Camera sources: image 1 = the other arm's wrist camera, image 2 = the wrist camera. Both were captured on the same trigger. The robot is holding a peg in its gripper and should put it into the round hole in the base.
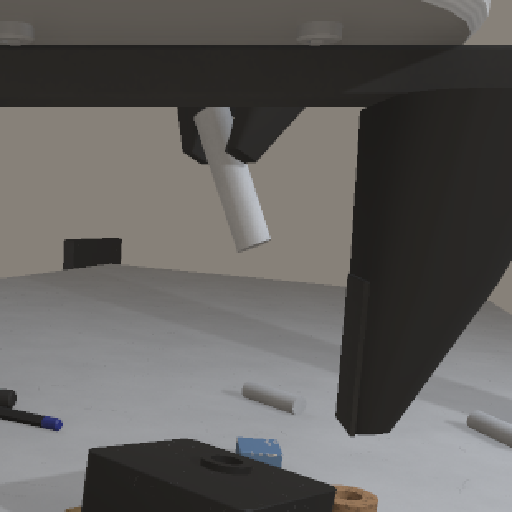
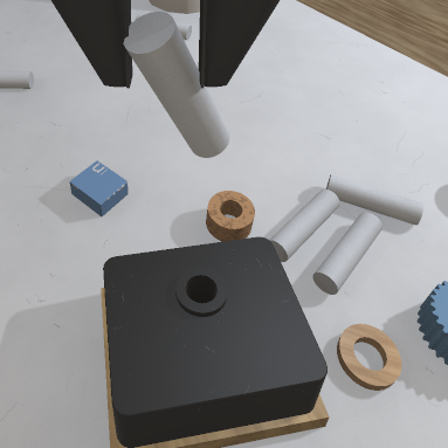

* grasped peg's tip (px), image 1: (254, 246)
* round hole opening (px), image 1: (227, 460)
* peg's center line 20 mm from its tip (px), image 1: (236, 191)
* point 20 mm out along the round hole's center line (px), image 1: (235, 409)
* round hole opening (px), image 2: (201, 288)
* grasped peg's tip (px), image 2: (209, 139)
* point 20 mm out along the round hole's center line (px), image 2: (203, 256)
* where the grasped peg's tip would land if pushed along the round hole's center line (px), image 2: (198, 297)
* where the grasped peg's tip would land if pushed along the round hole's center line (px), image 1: (217, 459)
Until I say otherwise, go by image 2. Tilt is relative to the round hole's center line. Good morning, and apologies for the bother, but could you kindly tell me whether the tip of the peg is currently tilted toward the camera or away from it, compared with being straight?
Away
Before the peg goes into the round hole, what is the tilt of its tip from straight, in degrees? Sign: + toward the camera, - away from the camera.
-22.1°
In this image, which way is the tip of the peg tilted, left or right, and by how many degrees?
Right, 18.3 degrees
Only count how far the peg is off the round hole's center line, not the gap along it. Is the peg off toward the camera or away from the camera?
toward the camera
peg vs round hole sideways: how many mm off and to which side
0.8 mm, left
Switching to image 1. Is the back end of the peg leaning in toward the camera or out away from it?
away
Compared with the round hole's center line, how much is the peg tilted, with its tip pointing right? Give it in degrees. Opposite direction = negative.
28.3
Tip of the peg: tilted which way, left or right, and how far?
28.3° to the right
